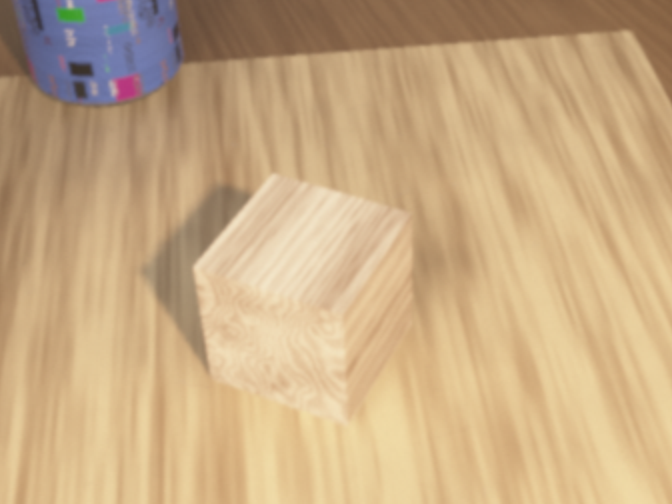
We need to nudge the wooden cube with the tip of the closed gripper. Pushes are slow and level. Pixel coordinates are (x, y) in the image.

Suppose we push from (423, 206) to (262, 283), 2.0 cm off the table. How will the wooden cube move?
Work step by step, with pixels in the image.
In the image, it goes mostly left.
The center of mass is at (310, 297). Projected to the push's height, it's at (310, 308).
The push's line passes above the center of mass.
Pushing left, above the center of mass, turns it counterclockwise.
Answer: It slides, and turns counterclockwise by about 35° (seen from above).
